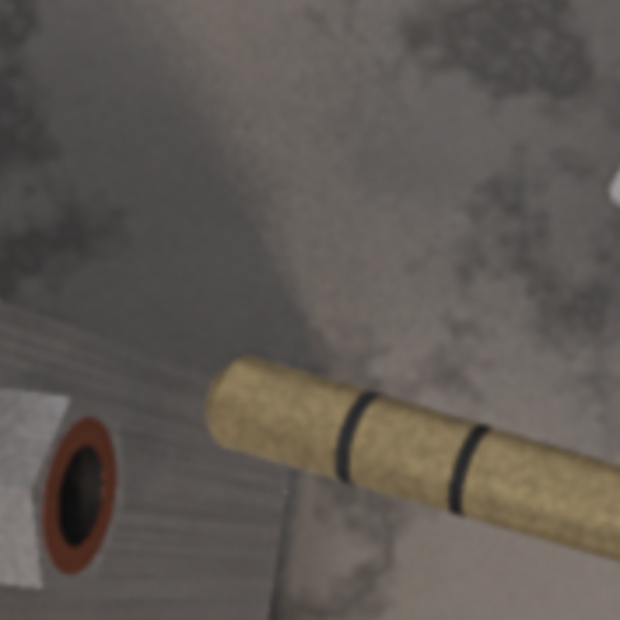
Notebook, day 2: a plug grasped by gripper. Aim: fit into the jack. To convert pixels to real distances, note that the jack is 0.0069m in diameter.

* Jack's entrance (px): [80, 496]
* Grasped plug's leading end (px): [222, 396]
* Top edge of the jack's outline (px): [87, 444]
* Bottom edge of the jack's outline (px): [73, 547]
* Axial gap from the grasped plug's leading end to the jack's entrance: 8.8 mm
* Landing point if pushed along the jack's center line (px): [79, 377]

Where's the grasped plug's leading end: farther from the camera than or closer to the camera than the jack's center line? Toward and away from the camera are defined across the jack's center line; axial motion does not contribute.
Closer

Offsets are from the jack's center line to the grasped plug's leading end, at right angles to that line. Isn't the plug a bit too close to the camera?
Yes

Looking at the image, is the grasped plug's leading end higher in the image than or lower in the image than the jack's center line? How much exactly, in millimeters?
Higher, 7.8 mm

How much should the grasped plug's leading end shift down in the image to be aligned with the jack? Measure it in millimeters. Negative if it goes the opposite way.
7.8

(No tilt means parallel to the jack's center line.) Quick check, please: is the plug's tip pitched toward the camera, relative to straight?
No
